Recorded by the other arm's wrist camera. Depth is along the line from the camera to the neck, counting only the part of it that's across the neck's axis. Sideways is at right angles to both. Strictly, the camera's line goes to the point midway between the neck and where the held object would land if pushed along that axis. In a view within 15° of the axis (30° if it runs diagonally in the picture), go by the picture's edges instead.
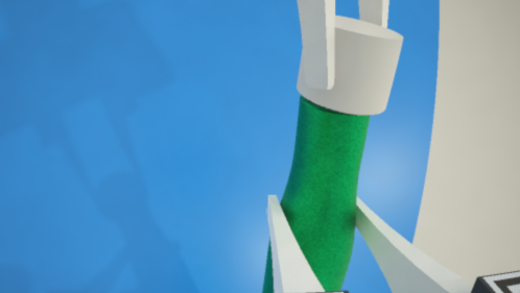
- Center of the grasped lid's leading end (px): [341, 95]
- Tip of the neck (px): [335, 100]
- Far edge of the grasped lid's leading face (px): [343, 82]
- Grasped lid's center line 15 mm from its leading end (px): [352, 41]
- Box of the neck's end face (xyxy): [299, 89, 371, 113]
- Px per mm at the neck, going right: 3.7
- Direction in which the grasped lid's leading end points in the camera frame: [-0.05, 0.80, 0.60]
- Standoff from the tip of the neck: 2.2 mm
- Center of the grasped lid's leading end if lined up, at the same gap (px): [337, 93]
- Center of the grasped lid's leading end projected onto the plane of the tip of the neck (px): [340, 103]
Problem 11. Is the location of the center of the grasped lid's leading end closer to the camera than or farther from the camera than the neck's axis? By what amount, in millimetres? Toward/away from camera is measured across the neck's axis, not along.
Closer, 2.1 mm
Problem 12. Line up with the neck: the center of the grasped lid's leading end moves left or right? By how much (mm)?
Left, 1.3 mm
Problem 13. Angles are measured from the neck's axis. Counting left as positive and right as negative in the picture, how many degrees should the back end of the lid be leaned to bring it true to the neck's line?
4°
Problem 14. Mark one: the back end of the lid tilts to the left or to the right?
right
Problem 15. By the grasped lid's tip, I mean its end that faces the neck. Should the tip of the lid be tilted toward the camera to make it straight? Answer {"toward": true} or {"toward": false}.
{"toward": true}
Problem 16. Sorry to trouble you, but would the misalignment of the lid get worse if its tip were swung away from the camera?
Yes
